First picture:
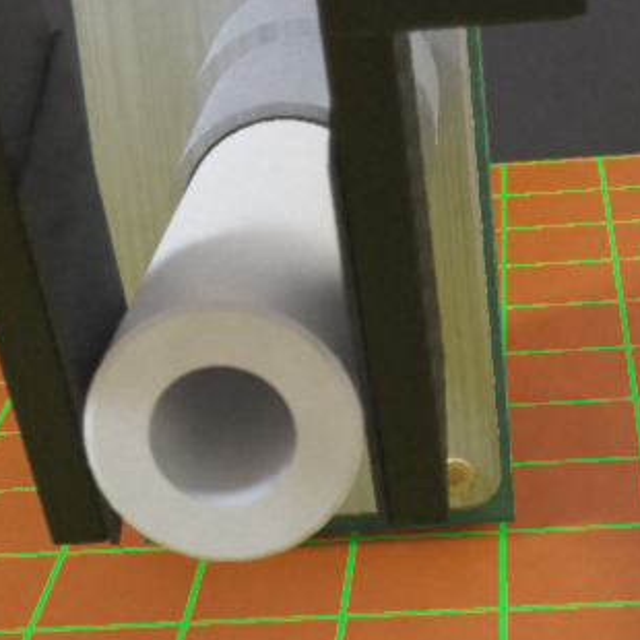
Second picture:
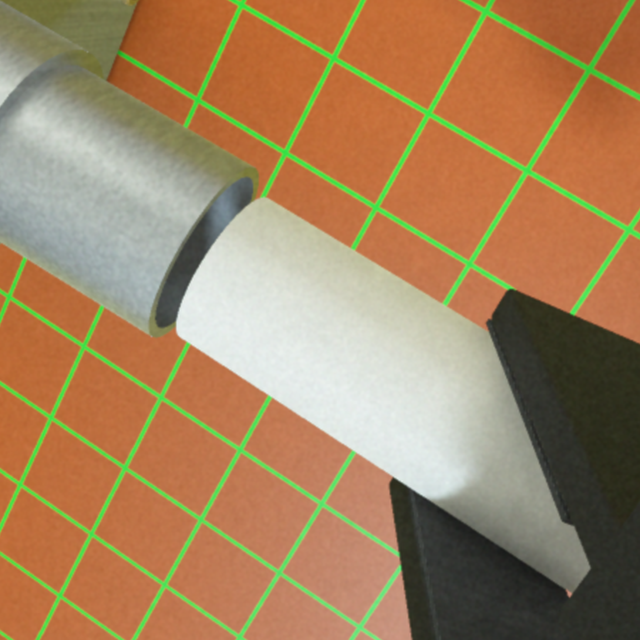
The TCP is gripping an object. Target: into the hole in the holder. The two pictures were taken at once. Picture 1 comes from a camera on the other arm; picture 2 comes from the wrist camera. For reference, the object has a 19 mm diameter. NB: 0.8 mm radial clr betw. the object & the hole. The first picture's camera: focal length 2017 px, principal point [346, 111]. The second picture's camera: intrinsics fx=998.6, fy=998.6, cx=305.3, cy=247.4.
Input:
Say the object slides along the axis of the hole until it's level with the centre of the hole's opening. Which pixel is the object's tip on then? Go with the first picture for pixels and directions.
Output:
[289, 209]
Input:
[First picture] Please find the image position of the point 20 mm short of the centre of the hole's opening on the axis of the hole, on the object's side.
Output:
[270, 298]
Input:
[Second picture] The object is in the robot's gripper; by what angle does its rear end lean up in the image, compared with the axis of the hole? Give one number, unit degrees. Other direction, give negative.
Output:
-1
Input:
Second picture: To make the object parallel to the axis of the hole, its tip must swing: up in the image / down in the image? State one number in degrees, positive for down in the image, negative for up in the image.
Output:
1
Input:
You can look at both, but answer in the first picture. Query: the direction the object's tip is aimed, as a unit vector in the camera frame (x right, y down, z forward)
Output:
[0.06, -0.23, 0.97]
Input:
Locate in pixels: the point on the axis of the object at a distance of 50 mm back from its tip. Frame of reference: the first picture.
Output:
[224, 427]
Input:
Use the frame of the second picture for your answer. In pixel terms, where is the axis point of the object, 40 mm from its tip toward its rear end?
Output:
[528, 459]
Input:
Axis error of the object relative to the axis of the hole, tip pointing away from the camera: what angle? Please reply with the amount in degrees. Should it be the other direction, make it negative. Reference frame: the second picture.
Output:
3
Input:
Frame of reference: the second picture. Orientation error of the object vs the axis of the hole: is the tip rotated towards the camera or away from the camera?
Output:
away
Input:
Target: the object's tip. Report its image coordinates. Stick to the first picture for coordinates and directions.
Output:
[287, 220]
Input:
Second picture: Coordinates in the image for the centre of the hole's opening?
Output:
[206, 253]
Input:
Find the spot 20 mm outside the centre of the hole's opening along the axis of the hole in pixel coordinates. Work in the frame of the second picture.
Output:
[352, 340]
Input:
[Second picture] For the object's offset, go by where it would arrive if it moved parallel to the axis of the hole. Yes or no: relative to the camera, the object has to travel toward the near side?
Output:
No
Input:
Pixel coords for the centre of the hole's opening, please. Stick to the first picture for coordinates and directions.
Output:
[289, 219]
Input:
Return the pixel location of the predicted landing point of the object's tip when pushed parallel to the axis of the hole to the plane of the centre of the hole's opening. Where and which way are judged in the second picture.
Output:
[202, 254]
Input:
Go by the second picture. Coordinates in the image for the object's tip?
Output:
[225, 267]
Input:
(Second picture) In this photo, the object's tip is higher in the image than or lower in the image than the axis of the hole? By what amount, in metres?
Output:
0.000 m
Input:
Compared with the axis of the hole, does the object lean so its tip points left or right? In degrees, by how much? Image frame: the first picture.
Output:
right, 1°
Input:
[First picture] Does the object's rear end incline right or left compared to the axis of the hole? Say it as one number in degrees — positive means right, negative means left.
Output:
-1
